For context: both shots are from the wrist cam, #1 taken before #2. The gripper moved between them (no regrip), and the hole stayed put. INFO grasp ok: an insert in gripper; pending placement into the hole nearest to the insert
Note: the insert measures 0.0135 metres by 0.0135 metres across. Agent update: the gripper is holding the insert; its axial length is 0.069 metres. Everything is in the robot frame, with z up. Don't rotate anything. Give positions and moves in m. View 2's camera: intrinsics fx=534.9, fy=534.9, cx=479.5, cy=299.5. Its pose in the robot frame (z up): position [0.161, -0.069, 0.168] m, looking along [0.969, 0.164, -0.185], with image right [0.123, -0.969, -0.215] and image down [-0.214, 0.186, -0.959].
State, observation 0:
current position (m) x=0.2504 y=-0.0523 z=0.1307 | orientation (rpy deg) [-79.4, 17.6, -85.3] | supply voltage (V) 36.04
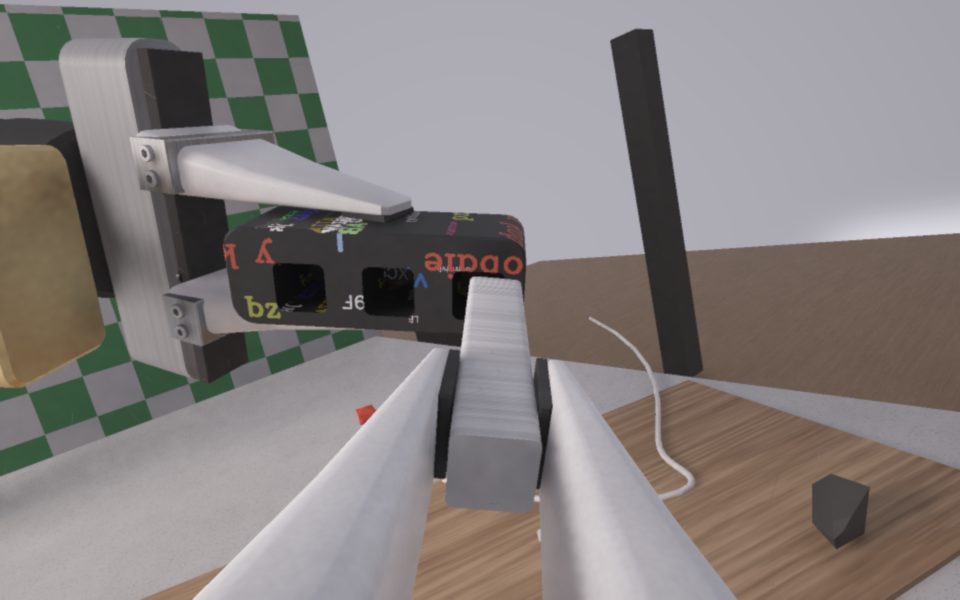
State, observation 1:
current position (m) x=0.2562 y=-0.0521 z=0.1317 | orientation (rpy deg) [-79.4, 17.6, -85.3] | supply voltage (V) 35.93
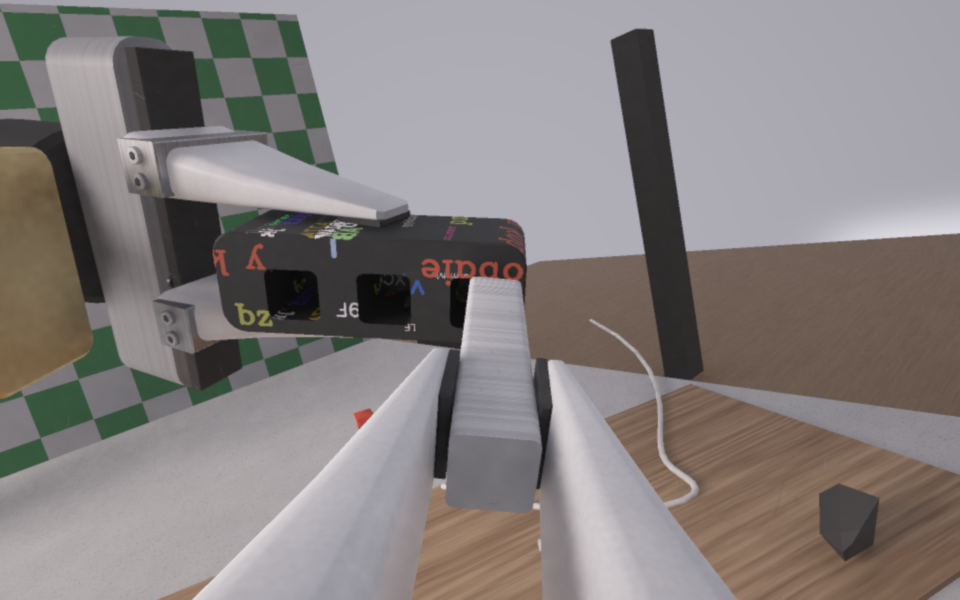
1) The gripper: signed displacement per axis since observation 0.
x=0.0058 y=0.0002 z=0.0010

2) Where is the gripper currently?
x=0.2562 y=-0.0521 z=0.1317

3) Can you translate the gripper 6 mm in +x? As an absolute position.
x=0.2622 y=-0.0521 z=0.1317
